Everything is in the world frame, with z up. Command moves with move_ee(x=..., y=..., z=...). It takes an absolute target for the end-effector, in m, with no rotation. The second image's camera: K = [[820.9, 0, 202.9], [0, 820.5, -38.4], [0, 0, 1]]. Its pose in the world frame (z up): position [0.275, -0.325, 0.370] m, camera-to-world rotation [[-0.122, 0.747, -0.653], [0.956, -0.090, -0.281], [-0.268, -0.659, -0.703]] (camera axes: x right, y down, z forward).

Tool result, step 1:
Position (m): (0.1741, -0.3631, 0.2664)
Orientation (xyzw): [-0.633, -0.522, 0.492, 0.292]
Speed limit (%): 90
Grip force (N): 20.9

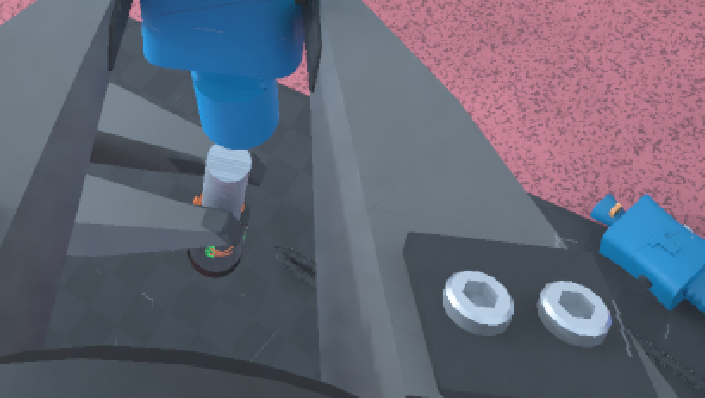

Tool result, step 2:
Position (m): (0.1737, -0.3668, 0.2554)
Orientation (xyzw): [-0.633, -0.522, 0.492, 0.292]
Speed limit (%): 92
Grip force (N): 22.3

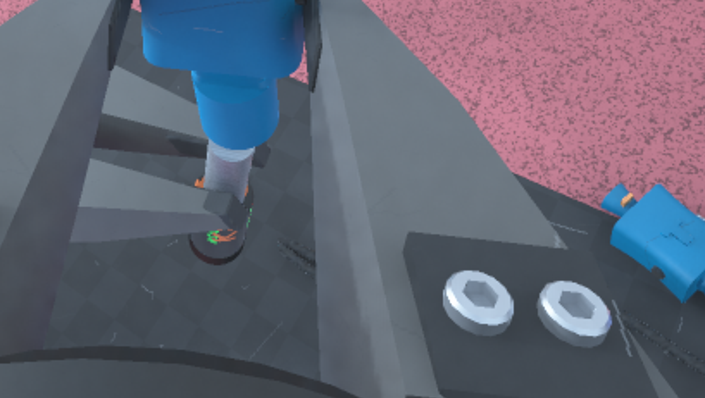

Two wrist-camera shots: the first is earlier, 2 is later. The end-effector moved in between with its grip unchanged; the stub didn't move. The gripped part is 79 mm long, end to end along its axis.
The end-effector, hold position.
move_ee(x=0.1737, y=-0.3668, z=0.2554)
